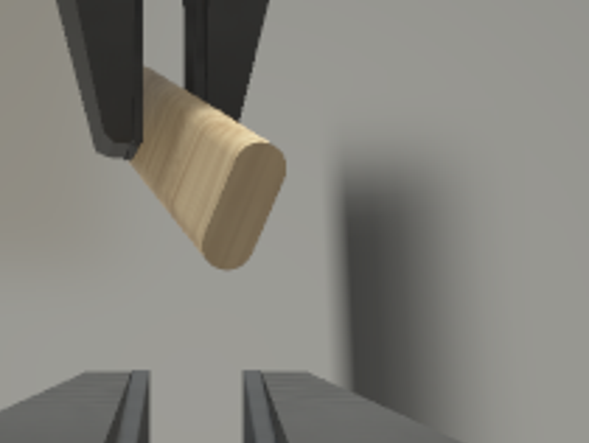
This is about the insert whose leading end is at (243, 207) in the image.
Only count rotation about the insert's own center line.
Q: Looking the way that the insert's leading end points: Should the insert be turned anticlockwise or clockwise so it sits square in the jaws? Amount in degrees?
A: 15° clockwise
